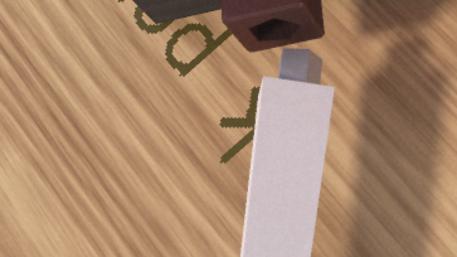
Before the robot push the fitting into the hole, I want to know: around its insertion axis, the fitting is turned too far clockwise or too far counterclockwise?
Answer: Too far clockwise

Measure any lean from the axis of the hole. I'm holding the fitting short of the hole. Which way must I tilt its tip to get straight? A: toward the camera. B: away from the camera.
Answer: B

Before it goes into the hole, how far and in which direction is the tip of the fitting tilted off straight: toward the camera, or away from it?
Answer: 3.2° toward the camera

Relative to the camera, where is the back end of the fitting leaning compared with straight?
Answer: Away from the camera

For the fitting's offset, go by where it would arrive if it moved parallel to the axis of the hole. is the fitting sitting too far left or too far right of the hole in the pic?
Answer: too far right

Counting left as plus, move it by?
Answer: 3.0 mm

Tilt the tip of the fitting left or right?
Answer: Left

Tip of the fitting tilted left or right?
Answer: Right

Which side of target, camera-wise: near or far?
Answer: Far.
